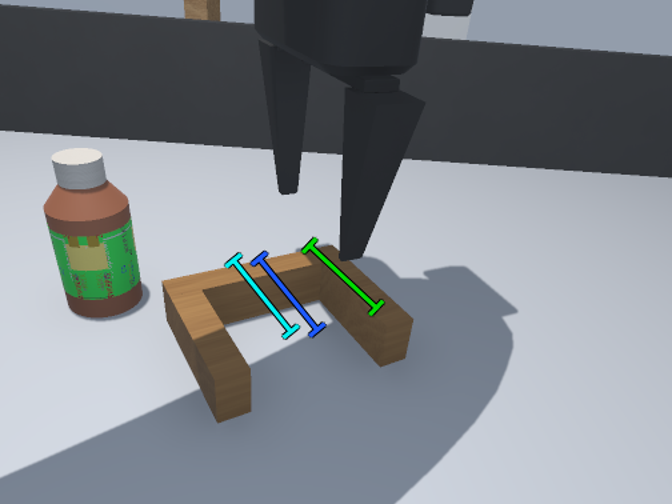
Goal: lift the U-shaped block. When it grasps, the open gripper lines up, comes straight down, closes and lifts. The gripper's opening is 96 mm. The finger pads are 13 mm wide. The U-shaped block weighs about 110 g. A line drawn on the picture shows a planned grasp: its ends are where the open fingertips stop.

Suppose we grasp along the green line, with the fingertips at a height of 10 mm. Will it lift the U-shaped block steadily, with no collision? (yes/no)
no
